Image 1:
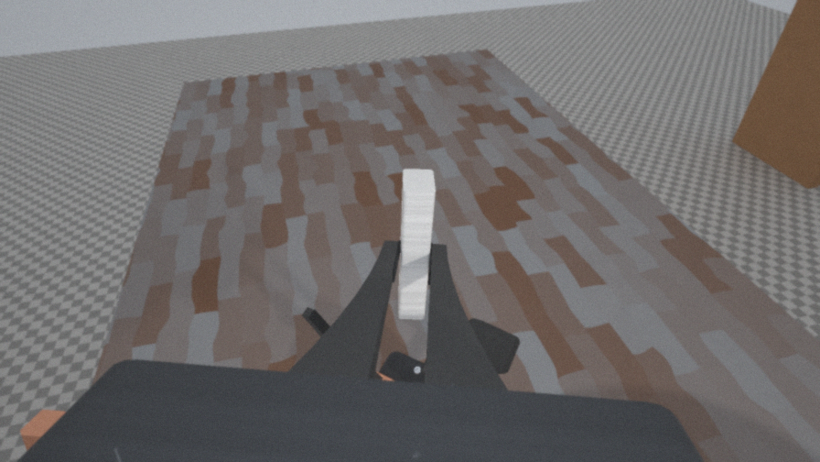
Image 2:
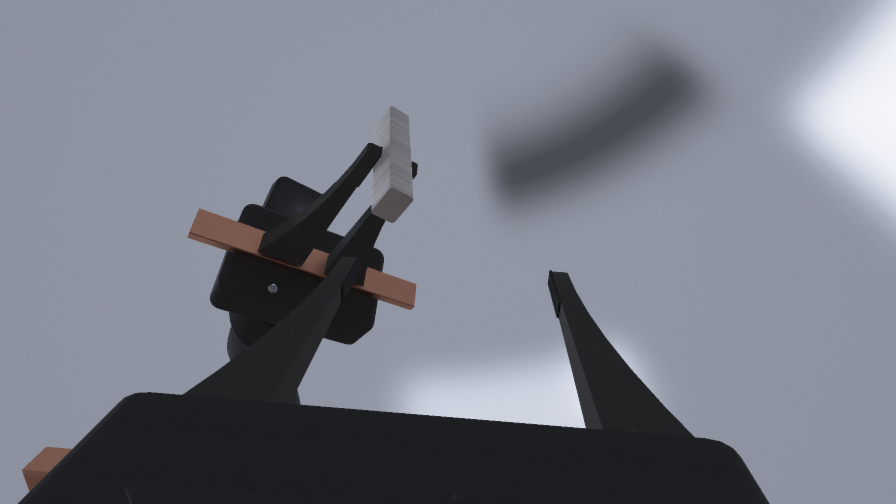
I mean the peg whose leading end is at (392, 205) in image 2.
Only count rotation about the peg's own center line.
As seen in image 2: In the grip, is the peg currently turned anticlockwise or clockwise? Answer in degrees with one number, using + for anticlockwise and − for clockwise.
-6
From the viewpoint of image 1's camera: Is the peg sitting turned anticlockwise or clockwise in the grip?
anticlockwise
